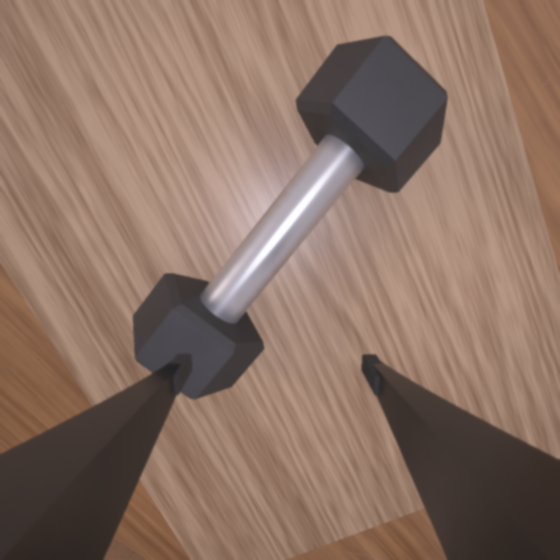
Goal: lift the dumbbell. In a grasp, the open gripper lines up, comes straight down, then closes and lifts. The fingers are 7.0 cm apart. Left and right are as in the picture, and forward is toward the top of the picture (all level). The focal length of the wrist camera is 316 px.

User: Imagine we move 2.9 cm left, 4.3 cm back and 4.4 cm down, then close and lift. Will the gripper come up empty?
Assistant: Yes.

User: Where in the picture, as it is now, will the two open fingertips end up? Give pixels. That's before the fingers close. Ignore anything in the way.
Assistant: (166, 396) and (287, 396)

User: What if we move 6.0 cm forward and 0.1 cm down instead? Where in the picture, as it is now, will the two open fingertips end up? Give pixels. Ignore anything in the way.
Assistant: (184, 214) and (368, 215)

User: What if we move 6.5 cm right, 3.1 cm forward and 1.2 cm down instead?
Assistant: (345, 281) and (505, 282)

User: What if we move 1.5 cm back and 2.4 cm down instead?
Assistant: (206, 369) and (347, 369)

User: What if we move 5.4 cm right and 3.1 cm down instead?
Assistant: (313, 334) and (449, 334)
